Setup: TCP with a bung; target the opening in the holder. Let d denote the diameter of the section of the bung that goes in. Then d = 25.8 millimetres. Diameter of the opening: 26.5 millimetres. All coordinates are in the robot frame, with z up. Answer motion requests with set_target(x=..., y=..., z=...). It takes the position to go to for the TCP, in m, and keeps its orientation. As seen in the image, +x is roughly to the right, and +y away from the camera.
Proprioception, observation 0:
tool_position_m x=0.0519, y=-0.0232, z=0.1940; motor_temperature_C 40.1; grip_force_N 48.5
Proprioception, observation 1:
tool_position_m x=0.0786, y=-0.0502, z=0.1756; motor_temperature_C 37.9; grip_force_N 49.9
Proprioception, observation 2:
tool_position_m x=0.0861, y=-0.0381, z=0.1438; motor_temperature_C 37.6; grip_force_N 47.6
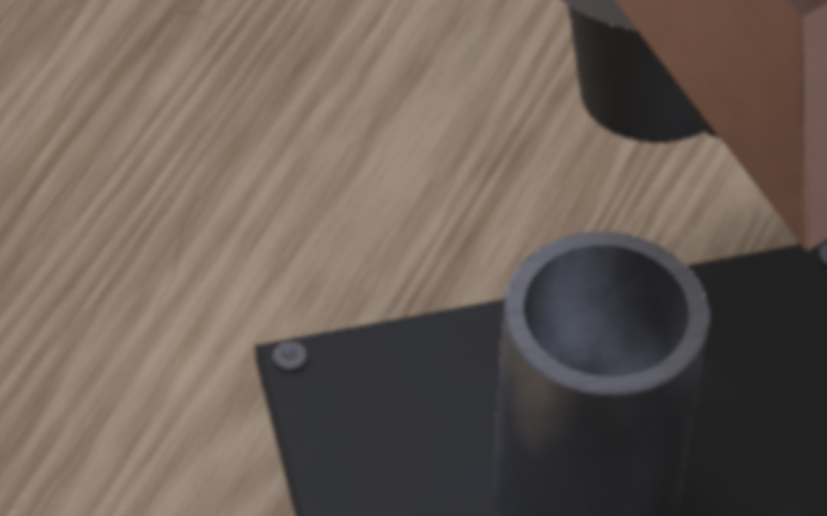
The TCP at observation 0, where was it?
x=0.0519, y=-0.0232, z=0.1940
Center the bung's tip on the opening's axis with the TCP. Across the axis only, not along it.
set_target(x=0.0834, y=-0.0293, z=0.1438)
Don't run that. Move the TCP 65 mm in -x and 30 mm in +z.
set_target(x=0.0211, y=-0.0381, z=0.1738)
